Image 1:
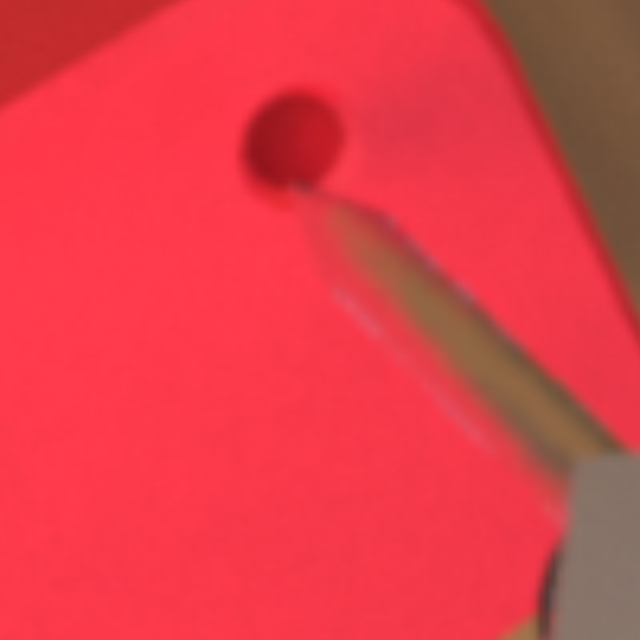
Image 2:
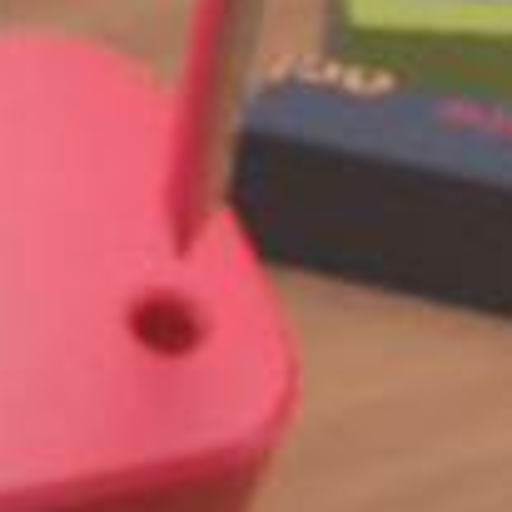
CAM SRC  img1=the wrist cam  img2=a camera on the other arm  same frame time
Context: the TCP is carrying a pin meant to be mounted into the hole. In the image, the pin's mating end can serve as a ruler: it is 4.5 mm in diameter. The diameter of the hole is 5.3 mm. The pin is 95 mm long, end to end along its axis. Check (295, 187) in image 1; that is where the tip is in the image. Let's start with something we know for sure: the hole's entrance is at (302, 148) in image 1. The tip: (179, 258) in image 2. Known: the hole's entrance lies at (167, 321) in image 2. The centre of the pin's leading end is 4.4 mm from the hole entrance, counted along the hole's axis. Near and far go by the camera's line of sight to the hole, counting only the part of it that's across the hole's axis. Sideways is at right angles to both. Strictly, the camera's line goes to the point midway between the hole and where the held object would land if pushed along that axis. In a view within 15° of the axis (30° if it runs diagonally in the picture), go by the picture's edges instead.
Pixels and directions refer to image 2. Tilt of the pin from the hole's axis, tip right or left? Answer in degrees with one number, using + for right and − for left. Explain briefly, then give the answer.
Tip at (179, 258)
20 mm back along its center line: (216, 66)
If it were straight, that would be at (246, 69)
The difference has a component of 29.3 px left
At about 15.06 px/mm, that's 29.3 / 15.06 = 1.9 mm
Its rear end leans asin(1.9 / 20) = 5° that way, so its tip points right
Answer: 5
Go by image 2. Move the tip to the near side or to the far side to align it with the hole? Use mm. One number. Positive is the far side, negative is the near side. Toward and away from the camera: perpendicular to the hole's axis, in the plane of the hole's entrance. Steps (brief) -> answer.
Image 2: tip at (179, 258), hole at (167, 321)
Image 1: tip at (295, 187), hole at (302, 148)
Let g be the gap along the axis, d the offset away from image 2's camera, and s the offset to the right in image 2
s ≈ -0.7 mm
In image 2 it looks 4.6 mm out along the axis: 0.65 g + 0.76 d = 4.6
In image 1 it looks 0.9 mm out along the axis: 0.51 g - 0.72 d - 0.46 s = 0.9
Solving: g = 4.4 mm, d = 2.3 mm
Answer: -2.3
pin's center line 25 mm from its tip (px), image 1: (540, 432)
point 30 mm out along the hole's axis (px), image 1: (591, 373)
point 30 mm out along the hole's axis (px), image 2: (269, 35)
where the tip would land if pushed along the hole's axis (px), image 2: (166, 296)
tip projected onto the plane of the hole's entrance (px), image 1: (259, 158)
